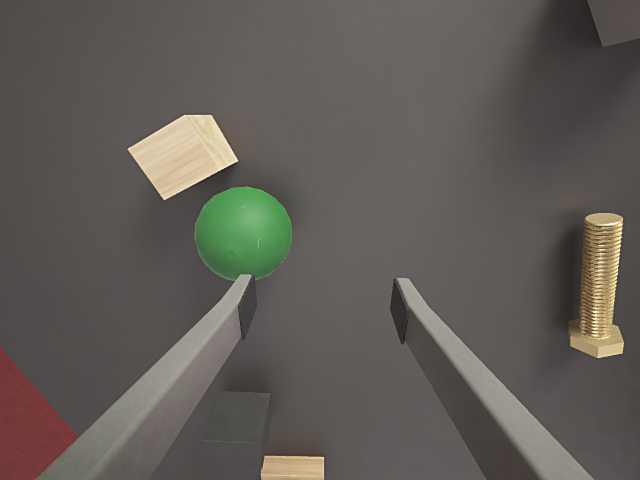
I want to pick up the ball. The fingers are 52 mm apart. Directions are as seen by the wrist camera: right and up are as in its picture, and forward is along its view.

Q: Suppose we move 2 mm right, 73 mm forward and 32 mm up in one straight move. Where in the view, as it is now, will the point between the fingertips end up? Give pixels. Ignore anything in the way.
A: (325, 221)

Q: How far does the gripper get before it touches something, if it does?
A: About 64 mm

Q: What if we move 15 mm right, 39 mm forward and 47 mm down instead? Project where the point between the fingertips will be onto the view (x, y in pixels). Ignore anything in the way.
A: (351, 368)

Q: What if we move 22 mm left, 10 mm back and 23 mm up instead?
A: (262, 231)

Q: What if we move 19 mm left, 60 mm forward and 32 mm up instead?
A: (290, 220)

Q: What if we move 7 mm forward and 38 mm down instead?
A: (323, 381)
